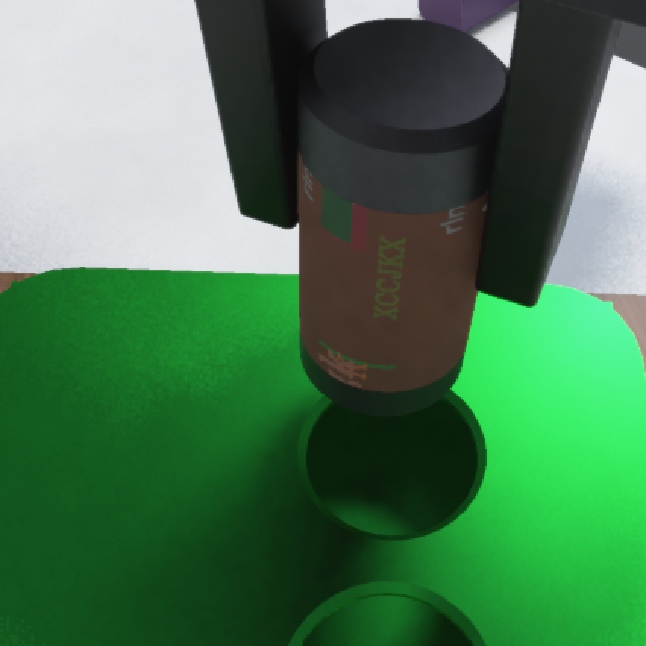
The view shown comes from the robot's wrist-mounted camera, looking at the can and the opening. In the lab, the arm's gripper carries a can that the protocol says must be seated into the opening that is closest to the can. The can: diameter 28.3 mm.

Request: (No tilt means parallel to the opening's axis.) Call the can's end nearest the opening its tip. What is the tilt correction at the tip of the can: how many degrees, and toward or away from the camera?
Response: 5° away from the camera
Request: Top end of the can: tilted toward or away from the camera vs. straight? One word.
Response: away
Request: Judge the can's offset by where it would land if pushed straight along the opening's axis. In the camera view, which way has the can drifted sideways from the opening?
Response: To the left
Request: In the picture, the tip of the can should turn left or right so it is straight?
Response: right
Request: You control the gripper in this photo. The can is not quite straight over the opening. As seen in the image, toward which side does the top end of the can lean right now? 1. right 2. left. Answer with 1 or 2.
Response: 1
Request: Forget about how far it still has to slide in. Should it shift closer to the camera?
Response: Yes
